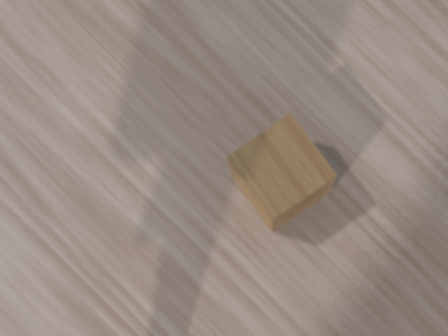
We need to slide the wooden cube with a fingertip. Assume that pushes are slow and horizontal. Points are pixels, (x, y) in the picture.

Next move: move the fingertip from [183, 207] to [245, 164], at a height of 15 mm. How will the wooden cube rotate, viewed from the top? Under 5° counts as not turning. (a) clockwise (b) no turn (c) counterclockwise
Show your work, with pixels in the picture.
In the picture, it goes mostly right.
The center of mass is at [281, 175].
The push's line passes above the center of mass.
Pushing right, above the center of mass, turns it clockwise.
Answer: a
